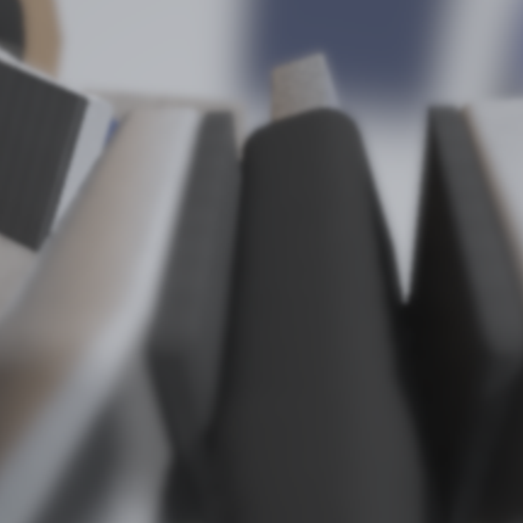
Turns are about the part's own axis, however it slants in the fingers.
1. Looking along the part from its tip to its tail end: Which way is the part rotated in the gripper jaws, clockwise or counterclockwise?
clockwise

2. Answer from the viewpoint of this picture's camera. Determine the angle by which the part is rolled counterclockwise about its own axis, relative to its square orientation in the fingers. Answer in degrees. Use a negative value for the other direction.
16

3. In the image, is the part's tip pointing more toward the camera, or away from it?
away

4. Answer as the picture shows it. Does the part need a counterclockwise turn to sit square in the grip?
no

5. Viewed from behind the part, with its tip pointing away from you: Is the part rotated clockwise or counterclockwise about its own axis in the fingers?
counterclockwise
